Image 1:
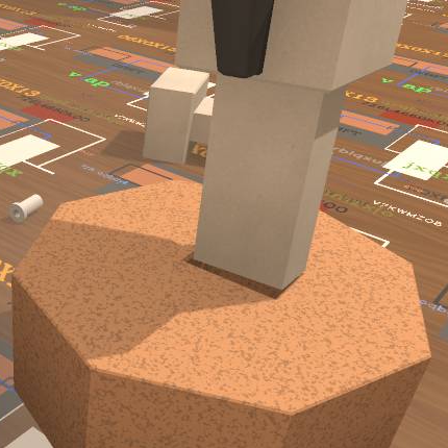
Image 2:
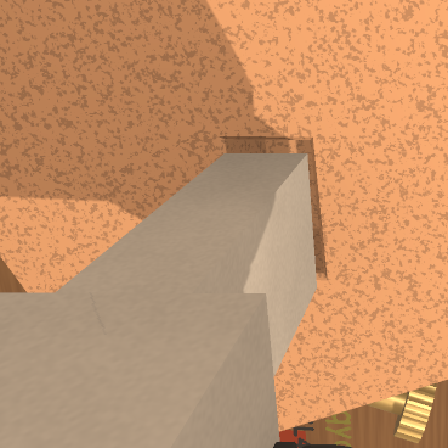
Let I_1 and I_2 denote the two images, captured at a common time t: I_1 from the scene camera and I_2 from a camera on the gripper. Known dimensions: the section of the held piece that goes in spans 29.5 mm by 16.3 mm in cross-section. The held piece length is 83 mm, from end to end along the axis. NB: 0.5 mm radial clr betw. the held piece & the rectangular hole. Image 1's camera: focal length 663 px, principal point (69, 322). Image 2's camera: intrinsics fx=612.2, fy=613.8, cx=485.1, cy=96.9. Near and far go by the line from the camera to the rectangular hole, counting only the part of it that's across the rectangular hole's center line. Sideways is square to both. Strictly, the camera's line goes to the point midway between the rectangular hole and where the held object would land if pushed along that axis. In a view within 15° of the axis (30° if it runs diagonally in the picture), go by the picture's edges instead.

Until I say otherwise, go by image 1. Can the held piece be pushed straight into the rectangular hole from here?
Not yet. Tilt the held piece's tail end 2° right and 4° toward the camera, pivoting on its tip. Shift the held piece 1.6 mm left and 0.6 mm away from the camera. Then slide it straight in.
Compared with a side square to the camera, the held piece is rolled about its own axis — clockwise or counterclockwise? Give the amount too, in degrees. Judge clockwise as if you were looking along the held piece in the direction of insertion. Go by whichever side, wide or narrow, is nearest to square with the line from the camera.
Clockwise, 23°
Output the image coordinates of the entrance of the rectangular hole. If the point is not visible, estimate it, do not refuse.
(242, 266)
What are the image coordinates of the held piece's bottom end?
(248, 264)
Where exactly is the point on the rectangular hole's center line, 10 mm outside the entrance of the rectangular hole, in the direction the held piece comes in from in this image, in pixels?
(248, 238)
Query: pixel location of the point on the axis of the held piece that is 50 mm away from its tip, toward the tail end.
(278, 98)
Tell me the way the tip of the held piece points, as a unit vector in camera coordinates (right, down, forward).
[-0.02, 0.85, 0.53]
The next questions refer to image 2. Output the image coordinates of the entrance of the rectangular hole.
(274, 210)
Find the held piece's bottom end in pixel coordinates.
(272, 222)
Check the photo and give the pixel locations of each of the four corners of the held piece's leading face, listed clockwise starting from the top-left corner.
(224, 153), (307, 153), (317, 287), (238, 287)
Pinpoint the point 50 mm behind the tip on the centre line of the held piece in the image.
(137, 402)
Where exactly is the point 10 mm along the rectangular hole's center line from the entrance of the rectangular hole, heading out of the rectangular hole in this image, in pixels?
(254, 236)
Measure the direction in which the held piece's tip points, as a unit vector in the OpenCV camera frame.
[0.00, -0.25, 0.97]
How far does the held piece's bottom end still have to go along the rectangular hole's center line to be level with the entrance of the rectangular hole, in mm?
1.6 mm
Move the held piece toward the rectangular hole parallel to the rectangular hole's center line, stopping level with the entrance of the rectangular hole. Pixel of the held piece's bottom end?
(275, 218)
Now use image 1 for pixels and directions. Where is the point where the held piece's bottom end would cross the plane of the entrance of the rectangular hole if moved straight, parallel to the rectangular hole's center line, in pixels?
(247, 268)
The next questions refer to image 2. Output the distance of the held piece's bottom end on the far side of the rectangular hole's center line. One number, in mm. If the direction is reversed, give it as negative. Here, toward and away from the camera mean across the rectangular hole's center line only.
1.4
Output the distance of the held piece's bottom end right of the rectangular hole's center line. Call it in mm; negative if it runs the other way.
1.1
